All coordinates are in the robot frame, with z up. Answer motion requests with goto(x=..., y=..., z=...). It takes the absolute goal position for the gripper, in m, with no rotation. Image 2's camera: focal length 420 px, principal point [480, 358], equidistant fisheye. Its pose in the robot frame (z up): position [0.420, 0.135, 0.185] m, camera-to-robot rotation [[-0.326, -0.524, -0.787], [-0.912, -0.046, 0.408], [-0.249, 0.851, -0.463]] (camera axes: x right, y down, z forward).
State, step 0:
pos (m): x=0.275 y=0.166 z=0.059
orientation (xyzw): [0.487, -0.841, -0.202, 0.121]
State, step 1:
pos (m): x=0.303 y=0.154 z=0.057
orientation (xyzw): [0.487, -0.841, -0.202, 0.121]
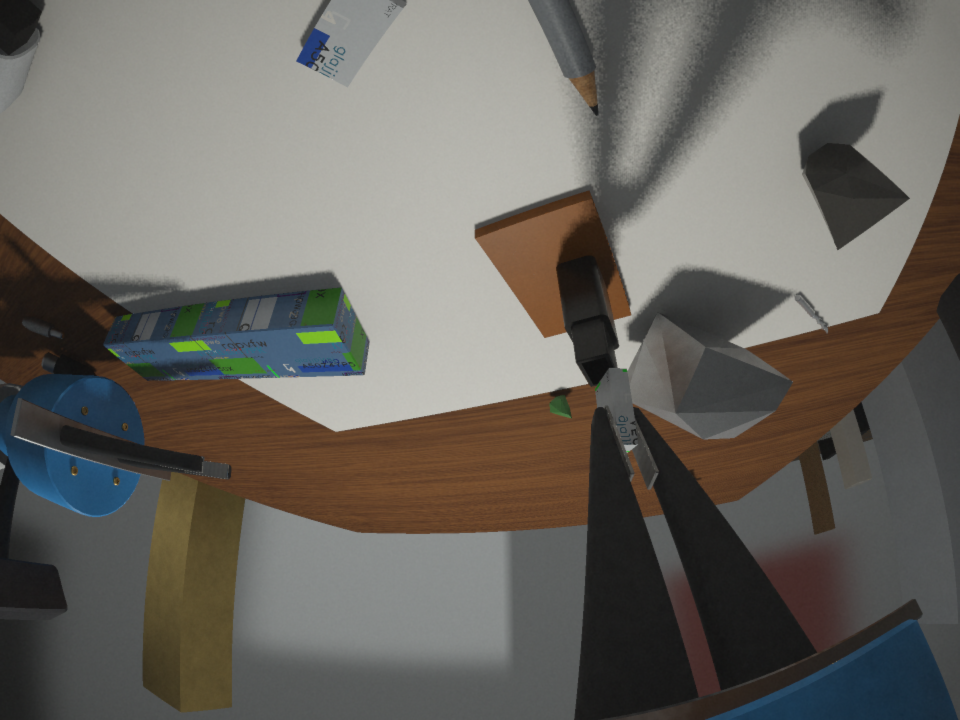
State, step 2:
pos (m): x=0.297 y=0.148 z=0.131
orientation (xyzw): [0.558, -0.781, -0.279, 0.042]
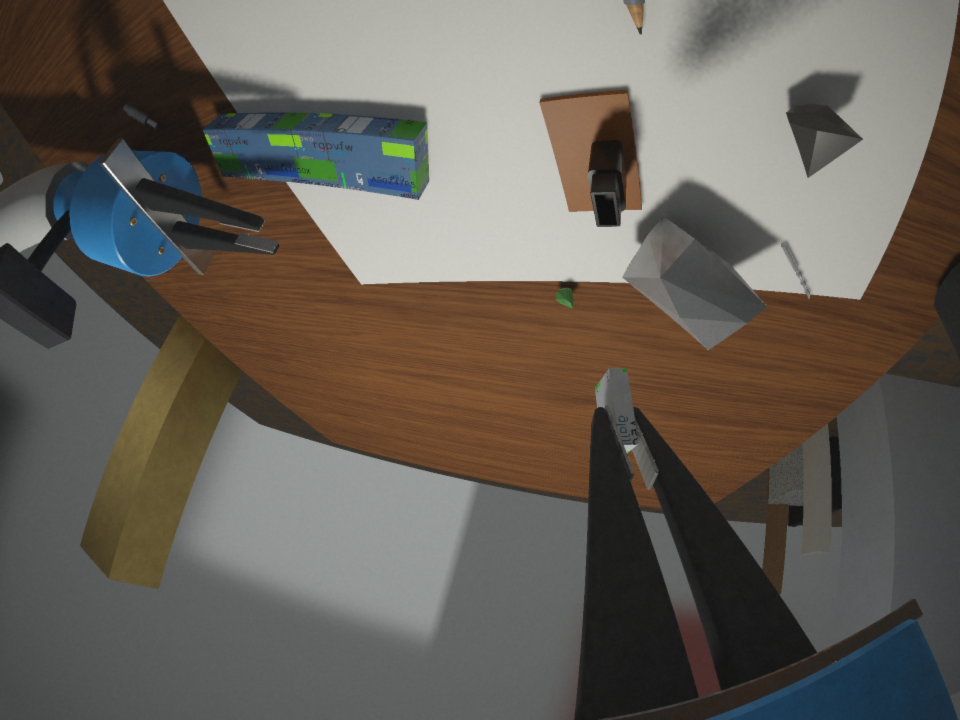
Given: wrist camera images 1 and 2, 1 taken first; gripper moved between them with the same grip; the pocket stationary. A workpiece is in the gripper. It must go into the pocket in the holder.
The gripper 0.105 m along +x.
goto(x=0.402, y=0.148, z=0.131)
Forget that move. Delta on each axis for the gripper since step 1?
x=-0.006 y=-0.006 z=0.074
